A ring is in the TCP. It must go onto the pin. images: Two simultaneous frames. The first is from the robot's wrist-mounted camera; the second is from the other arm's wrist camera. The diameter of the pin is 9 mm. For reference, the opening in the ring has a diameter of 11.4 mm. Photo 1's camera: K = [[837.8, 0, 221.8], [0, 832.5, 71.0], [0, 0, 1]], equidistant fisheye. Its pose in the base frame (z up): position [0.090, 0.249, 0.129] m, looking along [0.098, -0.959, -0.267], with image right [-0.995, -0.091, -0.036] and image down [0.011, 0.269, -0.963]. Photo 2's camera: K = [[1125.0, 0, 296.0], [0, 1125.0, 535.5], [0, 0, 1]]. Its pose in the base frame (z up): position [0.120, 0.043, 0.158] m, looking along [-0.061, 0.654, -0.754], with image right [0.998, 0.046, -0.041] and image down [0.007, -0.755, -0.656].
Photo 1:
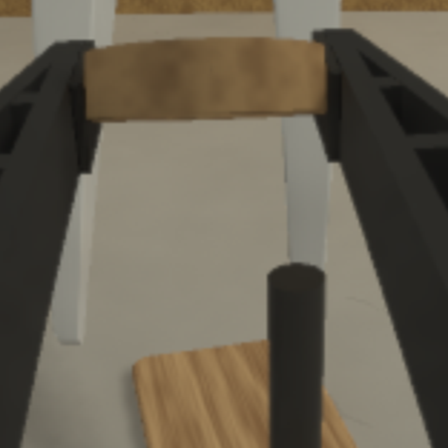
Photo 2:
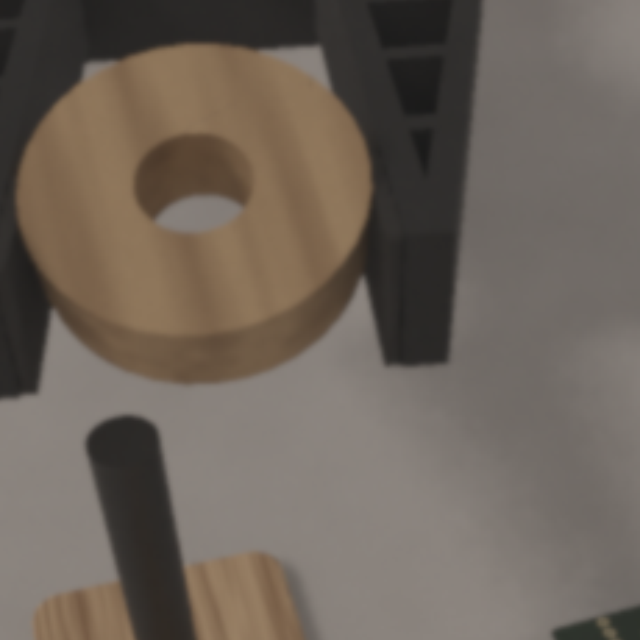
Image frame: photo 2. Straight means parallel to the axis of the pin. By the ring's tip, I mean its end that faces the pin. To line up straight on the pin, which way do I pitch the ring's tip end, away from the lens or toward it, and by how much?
Toward the lens, 20°
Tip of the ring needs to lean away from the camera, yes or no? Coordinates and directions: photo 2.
No
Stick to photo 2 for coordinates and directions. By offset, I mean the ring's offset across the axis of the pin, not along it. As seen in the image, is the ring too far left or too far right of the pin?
Too far right
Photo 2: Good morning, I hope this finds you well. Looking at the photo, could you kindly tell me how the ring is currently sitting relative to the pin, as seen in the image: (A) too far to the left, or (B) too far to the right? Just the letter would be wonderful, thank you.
B
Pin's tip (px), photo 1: [296, 276]
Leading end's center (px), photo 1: [206, 118]
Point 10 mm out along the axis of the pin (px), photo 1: [296, 218]
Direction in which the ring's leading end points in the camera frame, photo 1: [0.03, 1.00, -0.08]
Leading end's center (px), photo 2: [203, 241]
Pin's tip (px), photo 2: [122, 440]
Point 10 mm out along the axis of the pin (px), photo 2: [108, 376]
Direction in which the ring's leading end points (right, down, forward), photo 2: [0.02, 0.36, 0.93]
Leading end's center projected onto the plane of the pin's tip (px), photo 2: [226, 430]
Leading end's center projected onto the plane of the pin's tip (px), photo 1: [214, 282]
